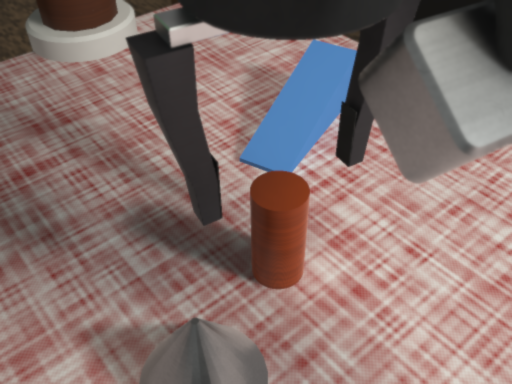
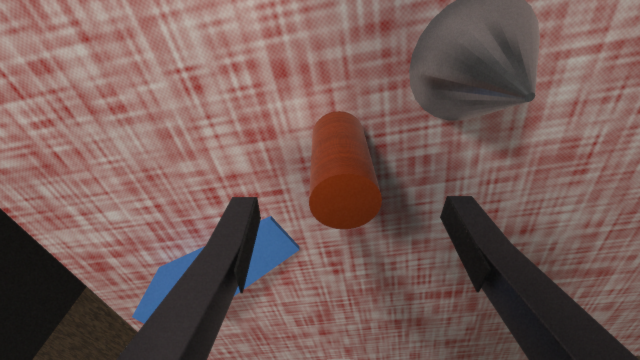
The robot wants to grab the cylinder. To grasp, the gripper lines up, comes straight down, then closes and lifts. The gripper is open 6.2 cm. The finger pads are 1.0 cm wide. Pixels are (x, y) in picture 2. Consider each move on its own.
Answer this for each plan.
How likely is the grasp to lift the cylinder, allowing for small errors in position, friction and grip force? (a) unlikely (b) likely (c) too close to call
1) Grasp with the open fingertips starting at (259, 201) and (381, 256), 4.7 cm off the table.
a
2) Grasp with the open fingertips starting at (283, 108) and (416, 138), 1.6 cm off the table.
a
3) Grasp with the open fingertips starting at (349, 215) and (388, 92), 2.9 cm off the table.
c
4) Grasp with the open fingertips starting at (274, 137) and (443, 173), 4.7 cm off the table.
a
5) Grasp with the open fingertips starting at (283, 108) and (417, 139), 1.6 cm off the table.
a
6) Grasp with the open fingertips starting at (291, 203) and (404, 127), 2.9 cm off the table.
b
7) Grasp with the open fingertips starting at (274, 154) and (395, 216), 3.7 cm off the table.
b
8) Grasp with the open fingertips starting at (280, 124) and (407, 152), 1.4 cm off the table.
b
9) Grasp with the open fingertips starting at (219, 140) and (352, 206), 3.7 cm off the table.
a
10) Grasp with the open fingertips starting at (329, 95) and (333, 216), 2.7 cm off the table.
b
